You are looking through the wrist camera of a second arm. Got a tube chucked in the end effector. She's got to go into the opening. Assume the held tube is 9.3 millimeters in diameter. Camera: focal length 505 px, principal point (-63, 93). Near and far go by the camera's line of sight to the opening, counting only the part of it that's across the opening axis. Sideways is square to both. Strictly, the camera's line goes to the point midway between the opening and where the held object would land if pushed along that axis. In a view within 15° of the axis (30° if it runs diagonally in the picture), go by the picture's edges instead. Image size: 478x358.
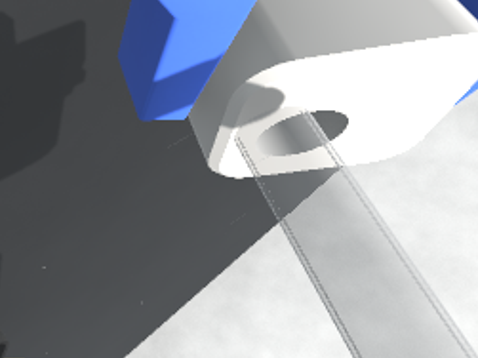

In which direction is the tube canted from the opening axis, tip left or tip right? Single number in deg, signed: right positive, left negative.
-3.4
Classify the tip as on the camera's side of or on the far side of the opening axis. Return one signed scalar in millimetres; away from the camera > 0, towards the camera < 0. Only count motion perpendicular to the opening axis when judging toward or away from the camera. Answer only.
-13
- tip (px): (270, 127)
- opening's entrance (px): (300, 134)
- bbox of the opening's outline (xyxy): [255, 110, 348, 155]
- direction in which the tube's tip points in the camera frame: [-0.09, -0.77, 0.63]
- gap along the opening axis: 4 mm
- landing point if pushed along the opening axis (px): (258, 103)
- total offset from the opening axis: 13 mm
